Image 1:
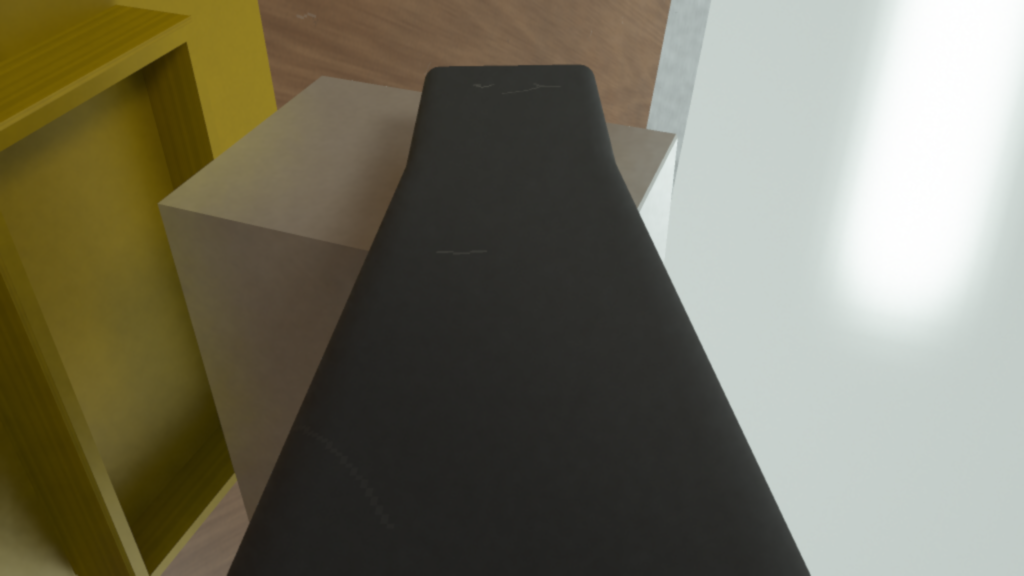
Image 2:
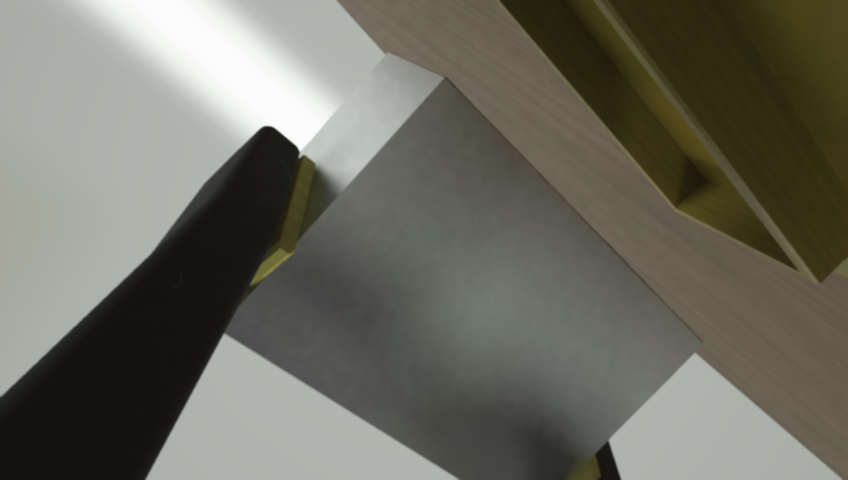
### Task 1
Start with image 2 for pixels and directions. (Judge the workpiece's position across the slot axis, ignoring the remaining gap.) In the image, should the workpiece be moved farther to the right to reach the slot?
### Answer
Yes
